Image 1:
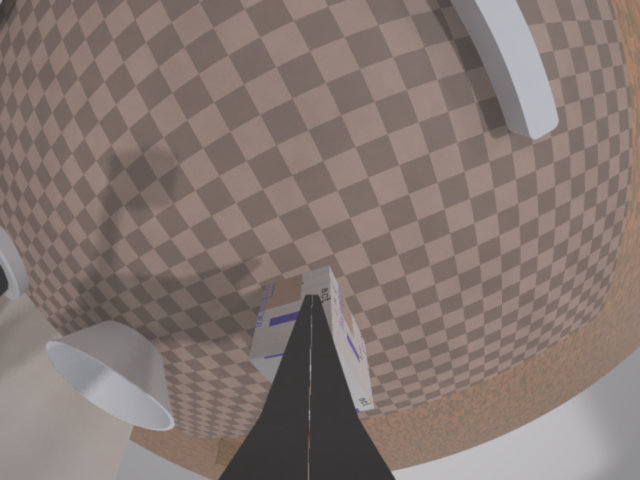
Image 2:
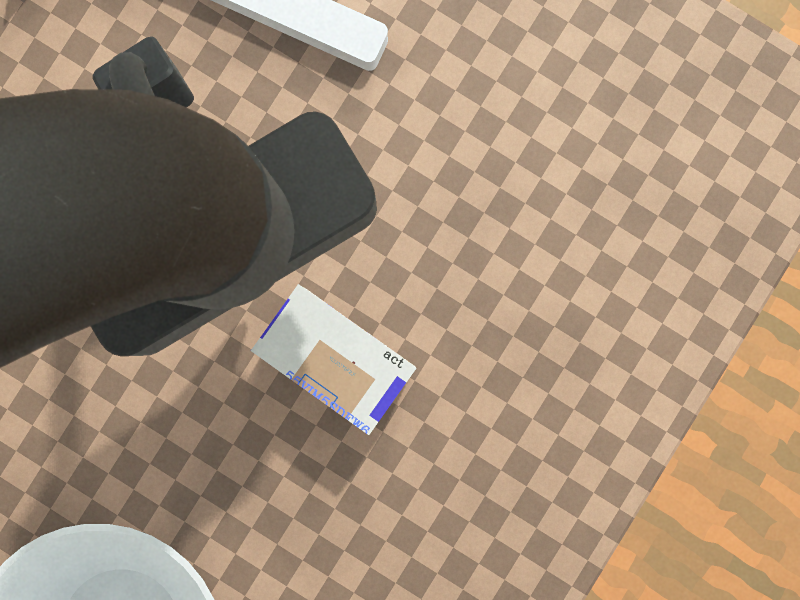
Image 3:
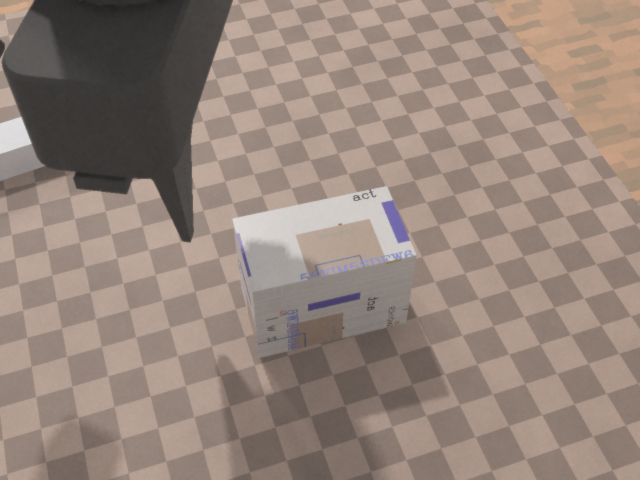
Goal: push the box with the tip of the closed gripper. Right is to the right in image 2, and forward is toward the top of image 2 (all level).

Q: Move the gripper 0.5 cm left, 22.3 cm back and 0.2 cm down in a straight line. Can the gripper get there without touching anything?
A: No.
